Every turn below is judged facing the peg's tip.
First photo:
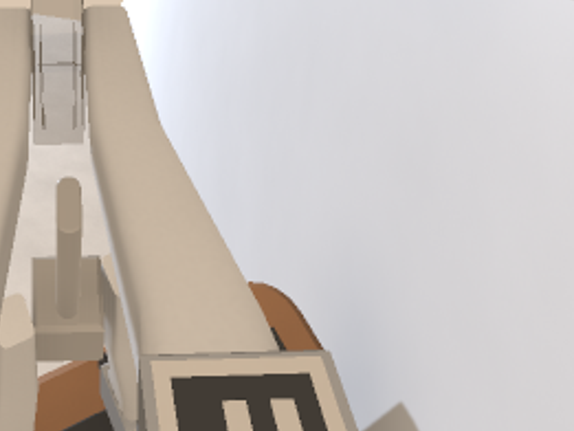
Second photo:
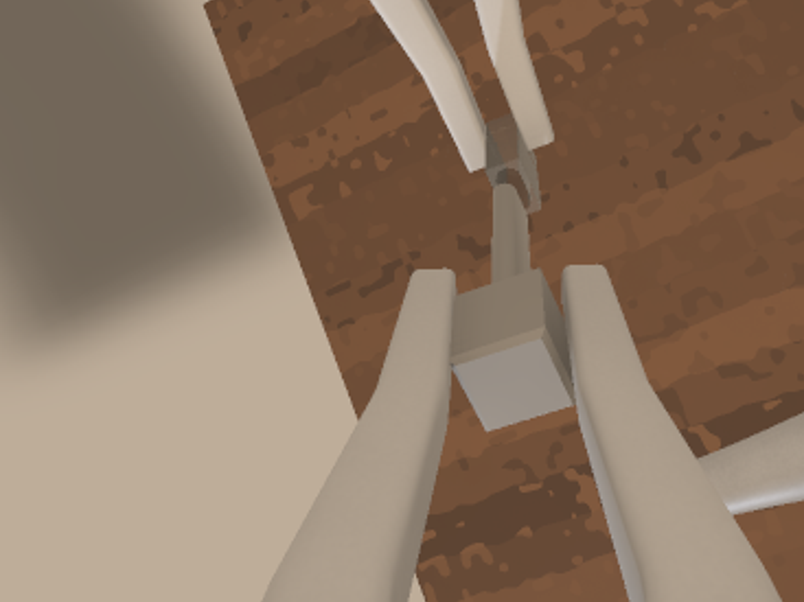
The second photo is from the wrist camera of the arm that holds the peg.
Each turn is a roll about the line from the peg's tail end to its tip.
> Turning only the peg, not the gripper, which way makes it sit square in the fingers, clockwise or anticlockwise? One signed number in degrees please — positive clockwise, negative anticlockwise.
-20
